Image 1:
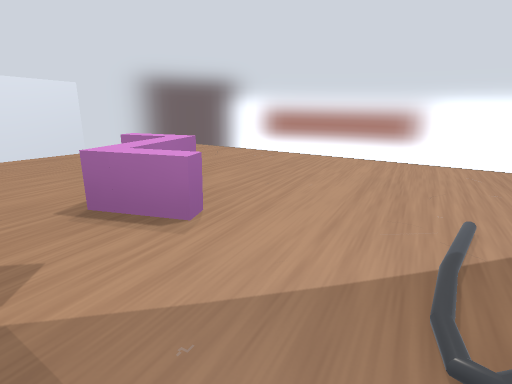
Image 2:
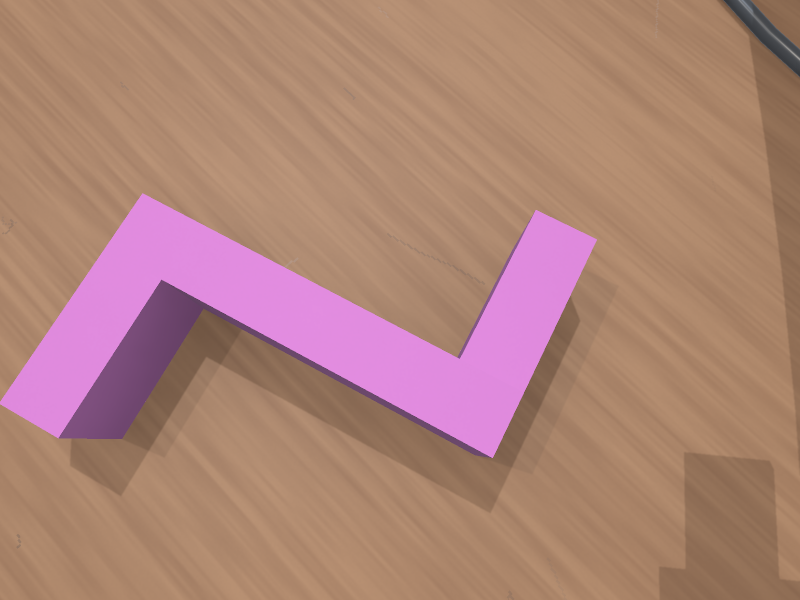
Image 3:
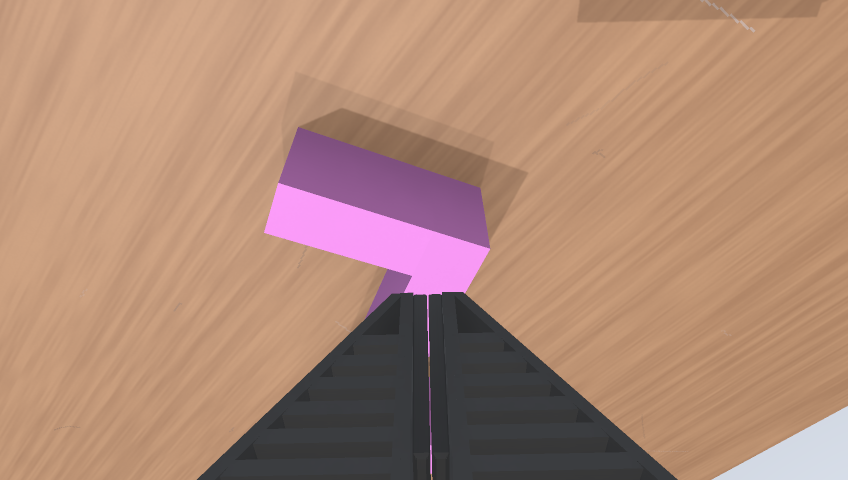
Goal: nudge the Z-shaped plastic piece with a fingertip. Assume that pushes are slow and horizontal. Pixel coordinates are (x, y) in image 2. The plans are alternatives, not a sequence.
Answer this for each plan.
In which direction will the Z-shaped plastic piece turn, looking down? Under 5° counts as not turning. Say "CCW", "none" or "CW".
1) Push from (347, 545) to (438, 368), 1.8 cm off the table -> CCW
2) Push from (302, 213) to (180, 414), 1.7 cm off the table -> CCW
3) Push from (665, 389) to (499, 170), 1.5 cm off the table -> CCW
